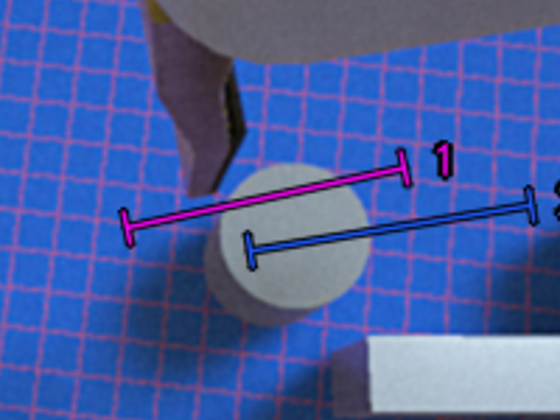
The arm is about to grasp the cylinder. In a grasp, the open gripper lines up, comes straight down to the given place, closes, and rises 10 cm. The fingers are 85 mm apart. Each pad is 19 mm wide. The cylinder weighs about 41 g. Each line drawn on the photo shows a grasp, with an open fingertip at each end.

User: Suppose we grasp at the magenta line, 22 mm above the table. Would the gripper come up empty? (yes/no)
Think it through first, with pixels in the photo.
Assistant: Open fingertips: [126, 227] and [404, 168]
Way in: clear.
The fingers overlap it by 11 mm from their tips.
Width at the pads: 39 mm
Once gripped, the pads press on it about 20° from head-on.
Weight: about 41 g
Center of mass: [281, 249], 14 mm horizontally from the middle of where it's gripped
The pads can hold that.
Answer: no
